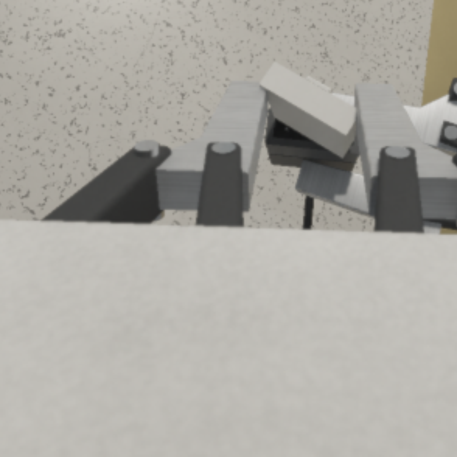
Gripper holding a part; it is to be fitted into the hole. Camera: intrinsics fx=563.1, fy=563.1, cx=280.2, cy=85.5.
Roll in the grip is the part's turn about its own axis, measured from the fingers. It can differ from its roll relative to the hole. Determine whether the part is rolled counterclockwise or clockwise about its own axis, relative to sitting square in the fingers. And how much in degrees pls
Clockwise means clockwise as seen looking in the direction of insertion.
30.8° clockwise
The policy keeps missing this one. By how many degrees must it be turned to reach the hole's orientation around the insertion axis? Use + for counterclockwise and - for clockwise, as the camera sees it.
26.4°
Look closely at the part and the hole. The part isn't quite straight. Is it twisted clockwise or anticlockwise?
clockwise
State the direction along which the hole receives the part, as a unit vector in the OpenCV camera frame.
[0.04, 0.33, 0.94]
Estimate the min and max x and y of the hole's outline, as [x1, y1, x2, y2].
[272, 114, 355, 145]
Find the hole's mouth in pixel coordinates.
(314, 130)
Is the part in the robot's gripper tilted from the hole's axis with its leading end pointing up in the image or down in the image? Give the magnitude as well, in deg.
0.2° down
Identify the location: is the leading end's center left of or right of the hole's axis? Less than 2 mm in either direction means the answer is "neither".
neither
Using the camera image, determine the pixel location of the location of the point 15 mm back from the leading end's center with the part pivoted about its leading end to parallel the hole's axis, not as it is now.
(314, 114)
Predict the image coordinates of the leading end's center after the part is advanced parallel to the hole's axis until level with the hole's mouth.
(313, 130)
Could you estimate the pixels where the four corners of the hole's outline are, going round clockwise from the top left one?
(275, 114), (355, 122), (353, 145), (272, 137)
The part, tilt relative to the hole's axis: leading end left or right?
Right
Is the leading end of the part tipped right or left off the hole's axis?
Right
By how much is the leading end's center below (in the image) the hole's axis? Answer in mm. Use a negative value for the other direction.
+0.1
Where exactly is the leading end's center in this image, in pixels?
(313, 128)
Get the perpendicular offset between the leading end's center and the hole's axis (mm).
0.1
